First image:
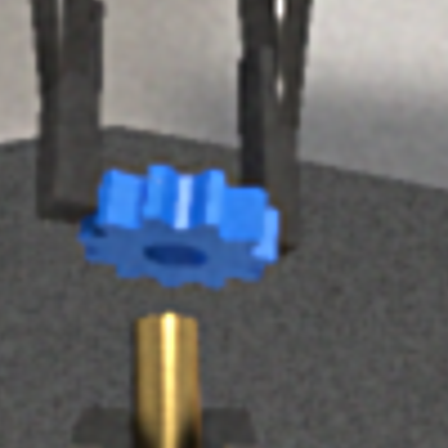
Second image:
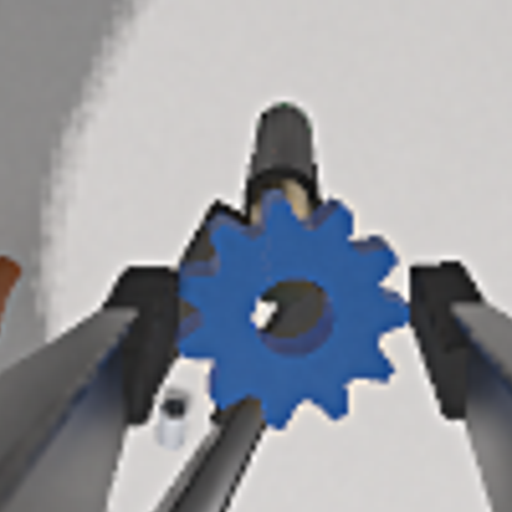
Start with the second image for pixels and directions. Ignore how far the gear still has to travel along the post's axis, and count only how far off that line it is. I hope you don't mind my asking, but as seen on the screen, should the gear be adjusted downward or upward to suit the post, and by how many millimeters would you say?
Upward, 1 mm

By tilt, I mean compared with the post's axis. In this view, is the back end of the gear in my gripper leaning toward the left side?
No
